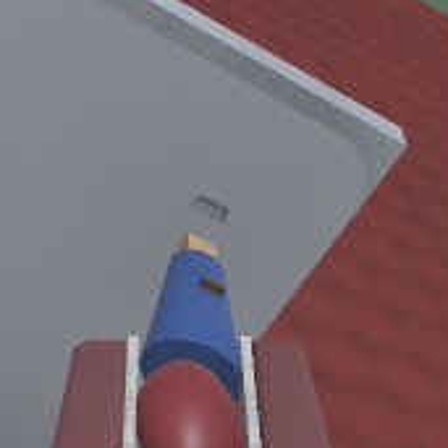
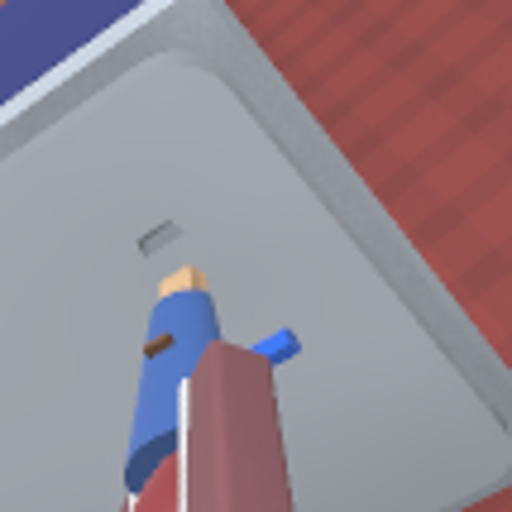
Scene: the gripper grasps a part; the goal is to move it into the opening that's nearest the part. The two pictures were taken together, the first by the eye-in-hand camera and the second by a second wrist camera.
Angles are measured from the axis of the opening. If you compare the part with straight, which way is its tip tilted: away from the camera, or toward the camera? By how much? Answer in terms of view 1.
Toward the camera, 2 degrees

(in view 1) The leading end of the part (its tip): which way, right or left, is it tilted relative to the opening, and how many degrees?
Right, 3°

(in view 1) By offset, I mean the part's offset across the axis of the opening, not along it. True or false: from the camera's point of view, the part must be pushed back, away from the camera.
False

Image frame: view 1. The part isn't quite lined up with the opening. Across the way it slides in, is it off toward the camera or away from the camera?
away

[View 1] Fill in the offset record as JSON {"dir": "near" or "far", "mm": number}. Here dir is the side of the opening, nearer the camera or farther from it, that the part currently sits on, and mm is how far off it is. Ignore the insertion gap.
{"dir": "far", "mm": 3}

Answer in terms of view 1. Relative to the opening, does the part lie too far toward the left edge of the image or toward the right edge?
It lies too far toward the left edge.

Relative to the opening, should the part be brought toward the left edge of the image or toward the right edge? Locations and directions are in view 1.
It should be brought toward the right edge.
